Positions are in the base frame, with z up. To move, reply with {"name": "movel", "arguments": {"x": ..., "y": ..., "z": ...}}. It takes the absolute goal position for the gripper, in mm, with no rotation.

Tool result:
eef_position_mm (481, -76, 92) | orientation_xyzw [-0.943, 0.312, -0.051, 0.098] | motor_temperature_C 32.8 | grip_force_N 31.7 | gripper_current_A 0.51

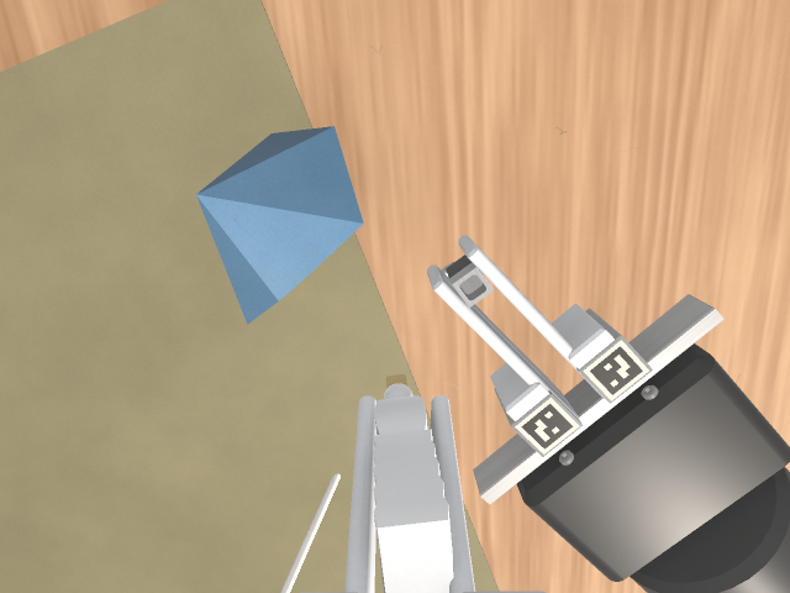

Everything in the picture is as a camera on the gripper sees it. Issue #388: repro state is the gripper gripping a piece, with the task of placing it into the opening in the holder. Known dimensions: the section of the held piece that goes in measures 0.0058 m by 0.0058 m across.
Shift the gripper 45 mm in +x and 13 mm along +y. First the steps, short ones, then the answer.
Now at (481, -76, 92)
Move by (45, 13, 0)
x: 481 + 45 = 526
y: -76 + 13 = -63
z: 92 + 0 = 92
So: {"name": "movel", "arguments": {"x": 526, "y": -63, "z": 92}}
